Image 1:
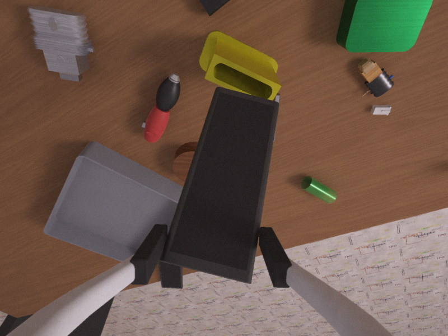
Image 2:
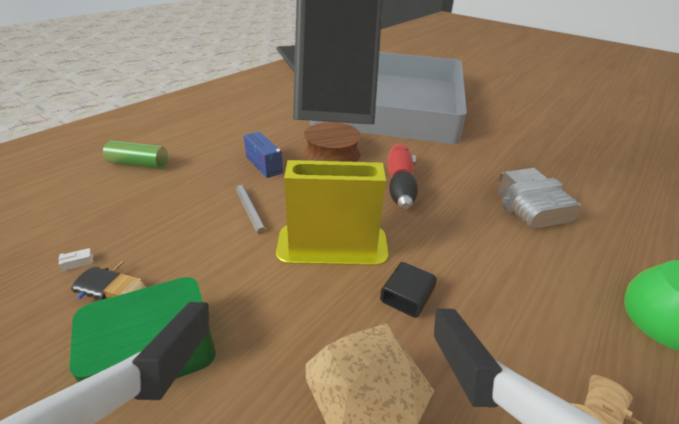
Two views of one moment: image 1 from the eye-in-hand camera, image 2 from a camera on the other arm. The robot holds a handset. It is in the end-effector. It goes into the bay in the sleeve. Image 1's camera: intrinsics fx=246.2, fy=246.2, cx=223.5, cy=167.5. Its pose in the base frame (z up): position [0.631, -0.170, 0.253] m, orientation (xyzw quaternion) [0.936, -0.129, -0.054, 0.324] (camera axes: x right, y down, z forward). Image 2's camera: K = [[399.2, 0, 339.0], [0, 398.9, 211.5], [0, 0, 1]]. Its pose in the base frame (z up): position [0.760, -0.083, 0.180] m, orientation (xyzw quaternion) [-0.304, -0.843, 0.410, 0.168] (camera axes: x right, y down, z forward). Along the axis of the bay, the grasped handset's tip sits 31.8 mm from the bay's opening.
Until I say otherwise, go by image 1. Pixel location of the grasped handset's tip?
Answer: (247, 97)
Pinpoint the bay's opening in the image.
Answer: (243, 82)
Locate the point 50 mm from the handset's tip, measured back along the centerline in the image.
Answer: (232, 156)
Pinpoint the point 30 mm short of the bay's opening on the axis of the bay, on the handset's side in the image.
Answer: (245, 96)
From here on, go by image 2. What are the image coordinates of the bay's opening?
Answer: (335, 170)
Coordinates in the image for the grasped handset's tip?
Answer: (334, 121)
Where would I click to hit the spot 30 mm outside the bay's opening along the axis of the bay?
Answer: (336, 124)
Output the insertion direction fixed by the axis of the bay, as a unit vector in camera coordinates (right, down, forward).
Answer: [-0.03, 0.79, 0.61]
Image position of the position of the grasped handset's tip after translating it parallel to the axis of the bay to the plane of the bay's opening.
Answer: (333, 170)
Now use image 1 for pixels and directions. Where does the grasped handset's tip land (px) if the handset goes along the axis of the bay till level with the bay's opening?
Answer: (244, 82)
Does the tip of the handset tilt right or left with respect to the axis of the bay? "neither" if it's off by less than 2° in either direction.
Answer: right
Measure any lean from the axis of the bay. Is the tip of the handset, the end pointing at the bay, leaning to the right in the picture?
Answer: Yes
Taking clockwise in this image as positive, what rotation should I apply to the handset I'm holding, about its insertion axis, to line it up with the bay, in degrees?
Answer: +14°
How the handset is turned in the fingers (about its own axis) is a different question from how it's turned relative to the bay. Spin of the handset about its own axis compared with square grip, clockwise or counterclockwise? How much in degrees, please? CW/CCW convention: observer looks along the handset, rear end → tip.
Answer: clockwise, 5°
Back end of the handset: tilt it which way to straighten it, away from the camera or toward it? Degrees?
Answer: Toward the camera, 21°
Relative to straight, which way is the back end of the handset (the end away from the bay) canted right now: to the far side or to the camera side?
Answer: Far side
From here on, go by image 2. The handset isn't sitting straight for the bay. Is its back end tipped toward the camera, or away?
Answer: Away
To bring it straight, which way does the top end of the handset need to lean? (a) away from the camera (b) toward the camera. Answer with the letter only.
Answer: b
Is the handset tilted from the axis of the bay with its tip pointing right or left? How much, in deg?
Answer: left, 1°
